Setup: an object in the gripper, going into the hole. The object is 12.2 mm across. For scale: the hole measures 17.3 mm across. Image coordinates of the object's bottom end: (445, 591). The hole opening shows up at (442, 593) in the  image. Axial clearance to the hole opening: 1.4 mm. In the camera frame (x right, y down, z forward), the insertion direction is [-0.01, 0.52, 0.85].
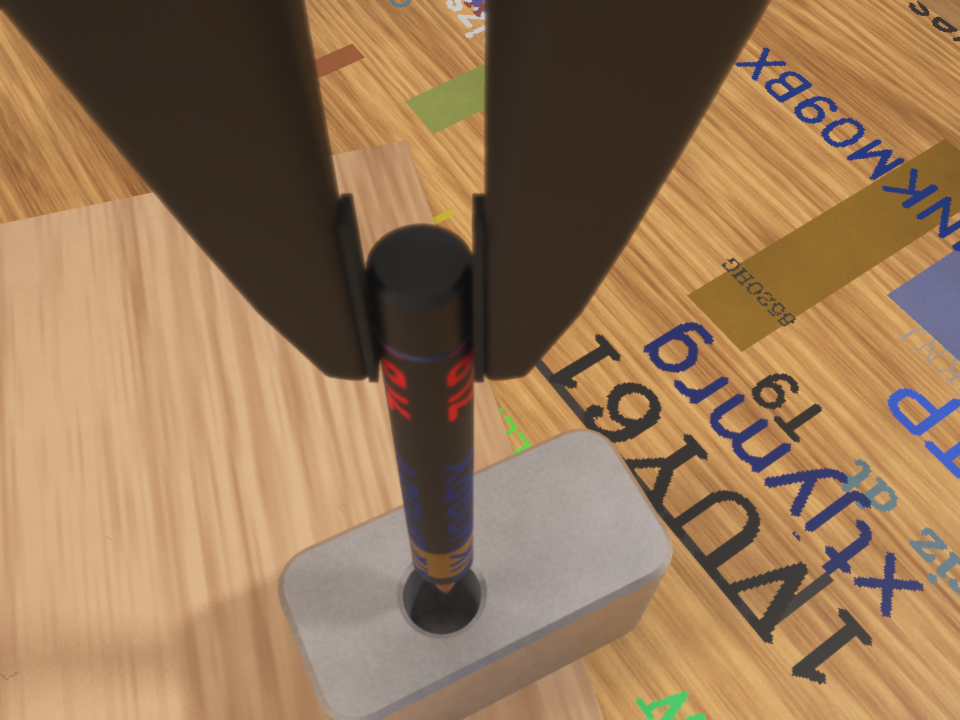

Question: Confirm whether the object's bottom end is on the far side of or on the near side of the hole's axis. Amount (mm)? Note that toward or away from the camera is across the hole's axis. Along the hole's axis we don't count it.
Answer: 0.1 mm to the near side

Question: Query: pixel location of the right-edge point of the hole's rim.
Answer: (481, 589)

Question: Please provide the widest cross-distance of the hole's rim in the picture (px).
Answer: 79

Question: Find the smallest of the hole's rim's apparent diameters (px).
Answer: 77

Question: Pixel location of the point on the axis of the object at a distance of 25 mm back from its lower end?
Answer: (442, 551)

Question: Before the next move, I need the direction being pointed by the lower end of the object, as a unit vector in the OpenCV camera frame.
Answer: [-0.01, 0.53, 0.85]

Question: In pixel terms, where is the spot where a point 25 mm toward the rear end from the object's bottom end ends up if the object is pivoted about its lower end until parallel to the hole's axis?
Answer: (442, 551)

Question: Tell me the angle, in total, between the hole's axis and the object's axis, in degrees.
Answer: 0
